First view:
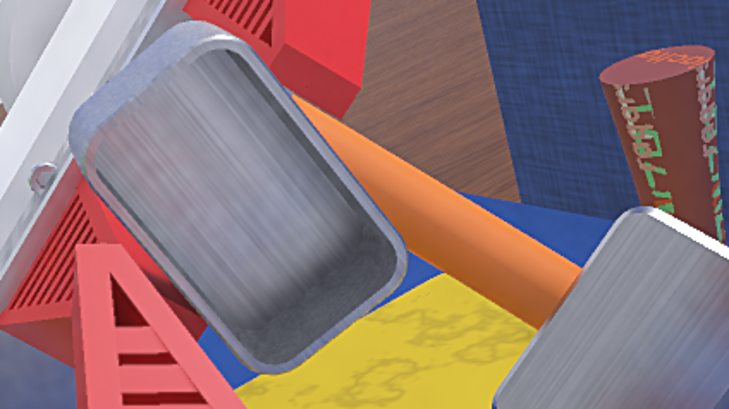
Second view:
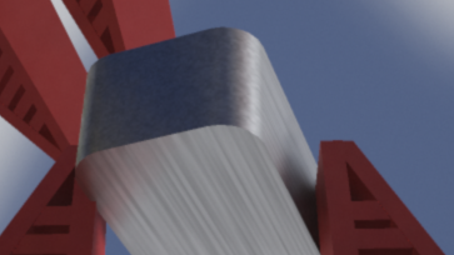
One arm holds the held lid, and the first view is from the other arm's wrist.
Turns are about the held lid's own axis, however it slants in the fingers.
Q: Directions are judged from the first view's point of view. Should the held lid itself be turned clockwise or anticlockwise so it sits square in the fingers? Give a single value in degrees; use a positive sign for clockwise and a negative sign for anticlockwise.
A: -19.8
